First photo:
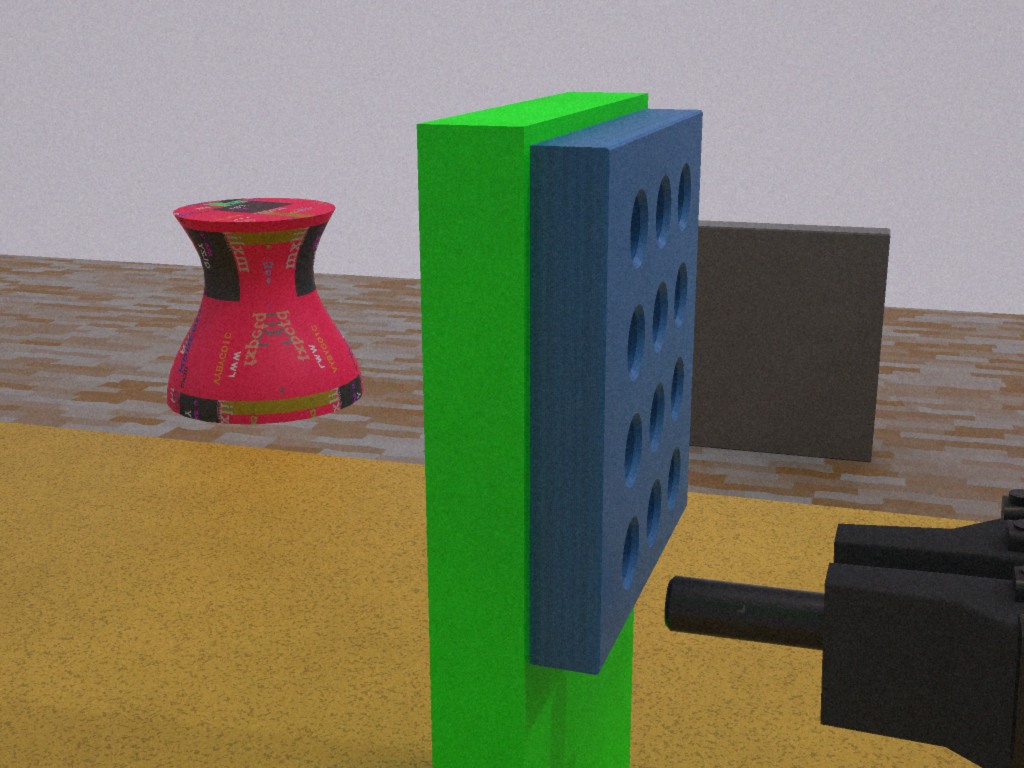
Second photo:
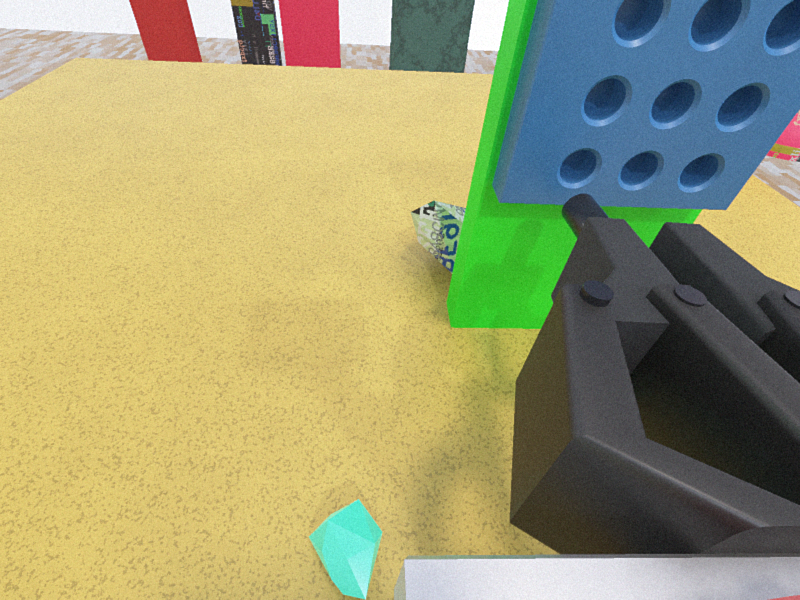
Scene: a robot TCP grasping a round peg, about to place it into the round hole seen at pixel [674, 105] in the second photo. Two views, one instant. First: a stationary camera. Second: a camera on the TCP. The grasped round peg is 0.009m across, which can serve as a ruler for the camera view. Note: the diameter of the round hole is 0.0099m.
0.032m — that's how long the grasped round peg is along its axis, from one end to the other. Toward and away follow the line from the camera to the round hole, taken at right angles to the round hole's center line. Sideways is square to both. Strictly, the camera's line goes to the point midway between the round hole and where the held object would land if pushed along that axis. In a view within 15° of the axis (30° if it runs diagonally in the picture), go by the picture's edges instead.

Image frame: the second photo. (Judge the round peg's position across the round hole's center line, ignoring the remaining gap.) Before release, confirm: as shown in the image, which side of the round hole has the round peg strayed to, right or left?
Left
